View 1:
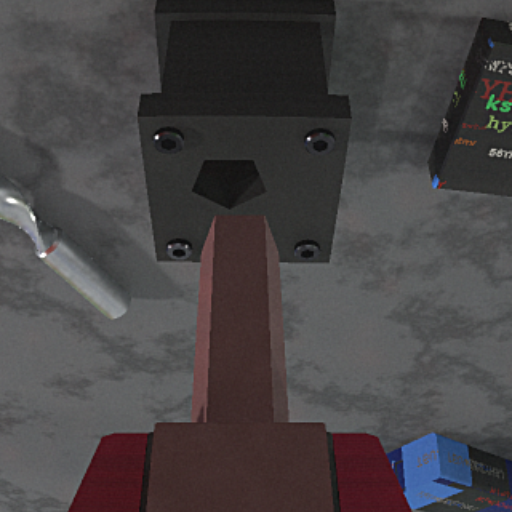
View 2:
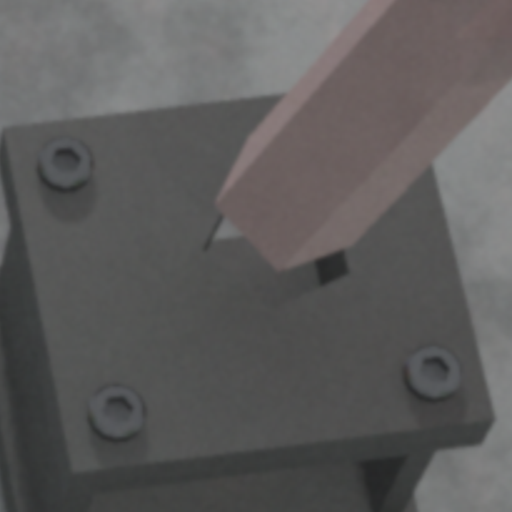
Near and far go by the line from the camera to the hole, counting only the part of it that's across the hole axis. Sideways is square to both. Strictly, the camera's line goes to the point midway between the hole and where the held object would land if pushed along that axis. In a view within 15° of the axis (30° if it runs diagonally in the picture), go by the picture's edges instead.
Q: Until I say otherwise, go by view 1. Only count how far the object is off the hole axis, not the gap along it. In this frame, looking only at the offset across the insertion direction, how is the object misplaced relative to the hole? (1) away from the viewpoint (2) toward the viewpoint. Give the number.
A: 1
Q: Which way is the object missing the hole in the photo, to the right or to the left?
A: It's missing it to the right.
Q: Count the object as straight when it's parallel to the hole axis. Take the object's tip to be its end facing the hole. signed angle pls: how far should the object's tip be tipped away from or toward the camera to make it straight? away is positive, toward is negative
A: -15°
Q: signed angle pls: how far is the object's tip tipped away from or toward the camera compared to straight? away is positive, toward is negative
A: +15°
